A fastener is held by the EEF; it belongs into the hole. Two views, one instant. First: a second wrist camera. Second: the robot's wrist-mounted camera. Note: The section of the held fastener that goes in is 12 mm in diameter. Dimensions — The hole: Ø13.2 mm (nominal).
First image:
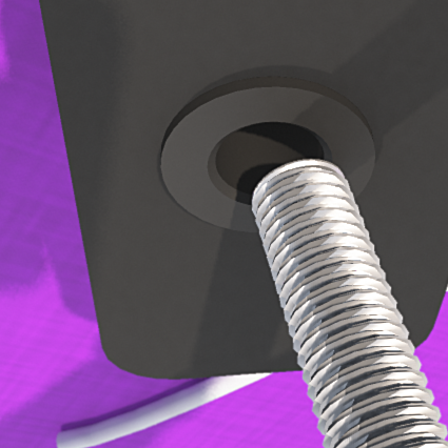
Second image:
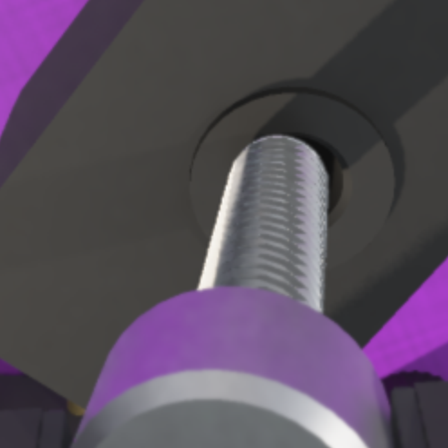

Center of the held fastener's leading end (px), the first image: (298,190)
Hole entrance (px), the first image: (271,166)
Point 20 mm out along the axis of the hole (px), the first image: (283,302)
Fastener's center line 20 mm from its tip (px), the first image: (346,327)
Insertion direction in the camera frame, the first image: [-0.18, -0.74, 0.65]
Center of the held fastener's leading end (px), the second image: (279,179)
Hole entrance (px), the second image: (292,187)
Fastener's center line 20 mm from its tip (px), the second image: (266,259)
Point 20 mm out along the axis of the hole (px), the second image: (307,285)
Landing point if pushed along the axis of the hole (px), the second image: (277,167)
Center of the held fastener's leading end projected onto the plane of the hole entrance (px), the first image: (296,172)
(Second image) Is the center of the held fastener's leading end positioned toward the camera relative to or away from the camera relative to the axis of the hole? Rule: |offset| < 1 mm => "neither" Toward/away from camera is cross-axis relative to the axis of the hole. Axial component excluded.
Toward
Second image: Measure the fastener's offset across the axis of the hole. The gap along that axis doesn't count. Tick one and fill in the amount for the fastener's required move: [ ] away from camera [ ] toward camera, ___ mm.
Away from camera, 3.0 mm
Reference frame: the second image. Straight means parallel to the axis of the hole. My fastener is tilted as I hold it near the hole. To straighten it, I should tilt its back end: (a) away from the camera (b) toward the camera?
a
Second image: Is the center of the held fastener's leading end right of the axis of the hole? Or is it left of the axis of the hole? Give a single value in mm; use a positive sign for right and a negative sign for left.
-1.4
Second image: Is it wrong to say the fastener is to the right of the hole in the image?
Yes
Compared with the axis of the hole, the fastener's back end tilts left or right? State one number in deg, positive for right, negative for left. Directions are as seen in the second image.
-7
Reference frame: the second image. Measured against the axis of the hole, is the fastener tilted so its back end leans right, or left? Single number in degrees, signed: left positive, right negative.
7
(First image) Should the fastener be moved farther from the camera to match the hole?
No
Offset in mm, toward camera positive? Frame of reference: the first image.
-1.5 mm
